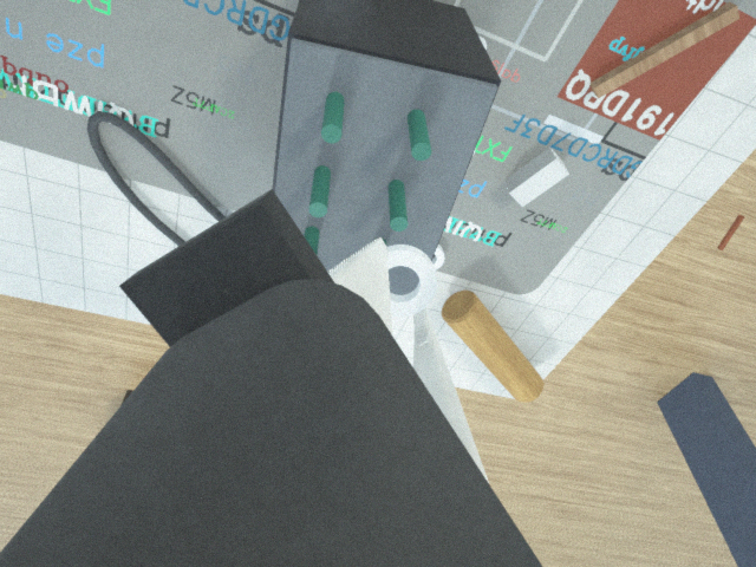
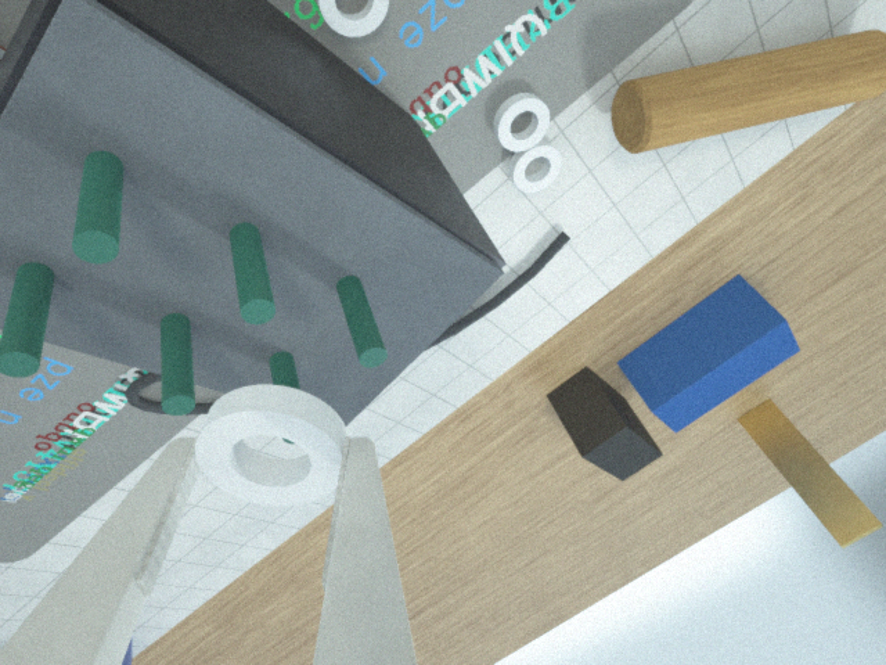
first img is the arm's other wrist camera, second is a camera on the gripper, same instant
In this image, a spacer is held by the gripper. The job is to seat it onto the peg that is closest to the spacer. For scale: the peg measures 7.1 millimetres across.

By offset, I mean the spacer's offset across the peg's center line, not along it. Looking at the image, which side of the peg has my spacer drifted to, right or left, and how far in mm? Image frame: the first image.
Left, 0.9 mm
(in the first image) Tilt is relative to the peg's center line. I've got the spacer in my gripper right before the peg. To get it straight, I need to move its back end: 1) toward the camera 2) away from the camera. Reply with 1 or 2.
2
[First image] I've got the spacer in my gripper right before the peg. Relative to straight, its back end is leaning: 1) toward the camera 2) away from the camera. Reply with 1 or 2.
1
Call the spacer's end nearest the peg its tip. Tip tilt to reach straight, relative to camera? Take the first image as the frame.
20° toward the camera.
